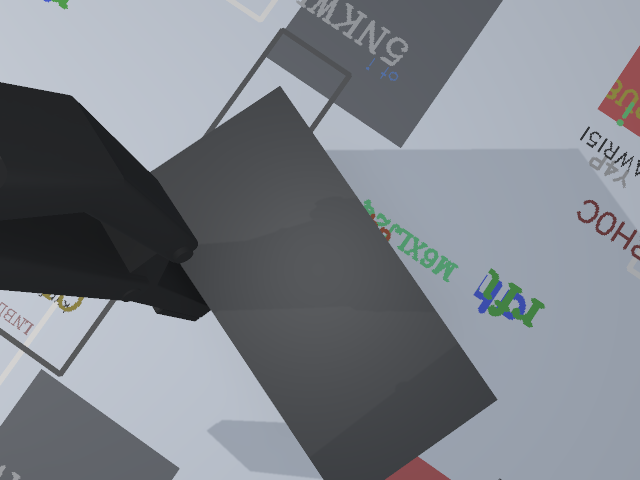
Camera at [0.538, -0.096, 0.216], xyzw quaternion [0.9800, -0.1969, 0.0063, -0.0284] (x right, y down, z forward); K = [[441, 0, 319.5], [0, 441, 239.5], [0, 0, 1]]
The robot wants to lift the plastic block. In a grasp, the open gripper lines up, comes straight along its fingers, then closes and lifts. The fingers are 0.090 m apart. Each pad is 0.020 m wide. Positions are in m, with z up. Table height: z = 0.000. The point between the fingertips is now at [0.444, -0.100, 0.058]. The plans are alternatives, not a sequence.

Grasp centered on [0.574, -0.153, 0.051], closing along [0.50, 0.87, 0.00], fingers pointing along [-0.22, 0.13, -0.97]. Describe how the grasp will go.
It slips out as the fingers close.

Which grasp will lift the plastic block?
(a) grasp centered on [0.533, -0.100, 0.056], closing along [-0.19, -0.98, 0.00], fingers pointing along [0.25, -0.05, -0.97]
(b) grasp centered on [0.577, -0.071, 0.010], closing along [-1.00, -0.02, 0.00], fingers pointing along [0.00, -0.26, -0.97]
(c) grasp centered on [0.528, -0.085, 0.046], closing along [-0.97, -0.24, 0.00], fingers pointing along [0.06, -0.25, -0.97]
(c)

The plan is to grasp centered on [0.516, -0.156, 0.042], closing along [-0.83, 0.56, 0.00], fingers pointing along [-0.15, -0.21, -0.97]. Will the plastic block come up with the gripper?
No.

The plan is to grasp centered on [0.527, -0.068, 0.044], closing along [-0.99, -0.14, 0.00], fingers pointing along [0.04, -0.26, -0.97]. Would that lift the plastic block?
Yes.

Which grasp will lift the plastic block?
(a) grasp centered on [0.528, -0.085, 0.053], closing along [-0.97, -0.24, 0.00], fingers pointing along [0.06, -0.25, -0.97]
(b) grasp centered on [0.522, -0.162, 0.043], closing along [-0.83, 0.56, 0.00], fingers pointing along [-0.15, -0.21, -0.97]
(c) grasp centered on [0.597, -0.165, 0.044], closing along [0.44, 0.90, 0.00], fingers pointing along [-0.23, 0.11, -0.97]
(a)

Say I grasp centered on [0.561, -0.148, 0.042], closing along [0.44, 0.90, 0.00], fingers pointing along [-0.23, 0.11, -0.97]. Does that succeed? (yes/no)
no
